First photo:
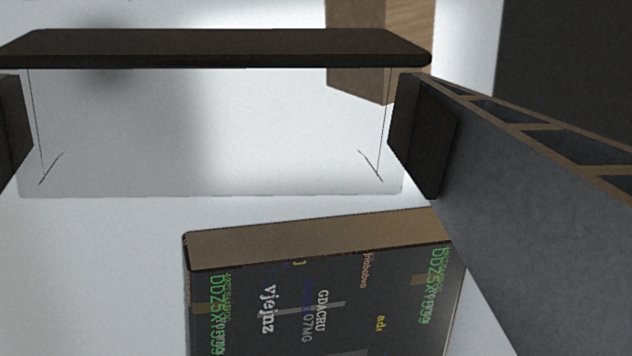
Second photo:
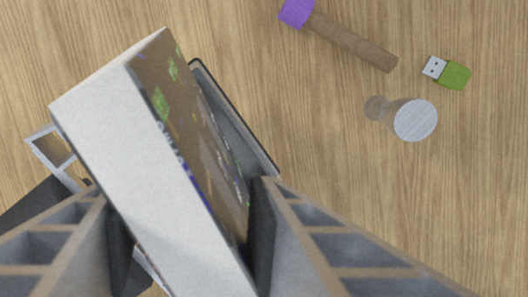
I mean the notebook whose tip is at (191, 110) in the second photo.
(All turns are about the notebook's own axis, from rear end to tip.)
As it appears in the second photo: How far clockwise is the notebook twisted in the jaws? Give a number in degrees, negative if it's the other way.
-29
